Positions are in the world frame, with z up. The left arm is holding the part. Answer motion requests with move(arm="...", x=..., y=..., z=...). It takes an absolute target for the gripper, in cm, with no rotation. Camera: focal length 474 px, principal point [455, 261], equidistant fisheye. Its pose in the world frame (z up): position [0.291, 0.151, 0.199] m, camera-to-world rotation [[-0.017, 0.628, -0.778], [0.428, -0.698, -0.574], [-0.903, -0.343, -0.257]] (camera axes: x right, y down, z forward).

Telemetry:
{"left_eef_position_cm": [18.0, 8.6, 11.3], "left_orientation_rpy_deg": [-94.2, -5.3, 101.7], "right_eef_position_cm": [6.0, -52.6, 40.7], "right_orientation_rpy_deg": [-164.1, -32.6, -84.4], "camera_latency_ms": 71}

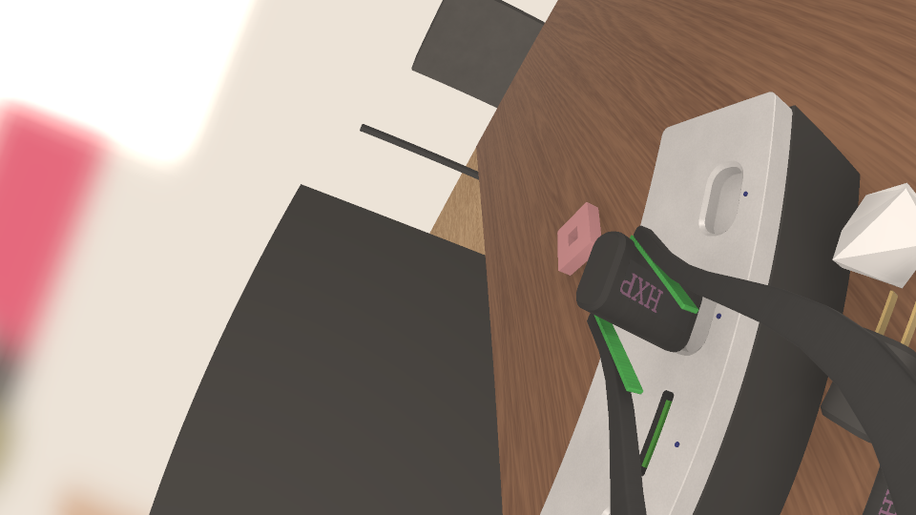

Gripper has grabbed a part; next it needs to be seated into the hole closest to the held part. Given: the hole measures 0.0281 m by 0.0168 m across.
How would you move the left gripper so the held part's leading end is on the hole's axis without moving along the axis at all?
move(arm="left", x=17.9, y=8.9, z=11.3)
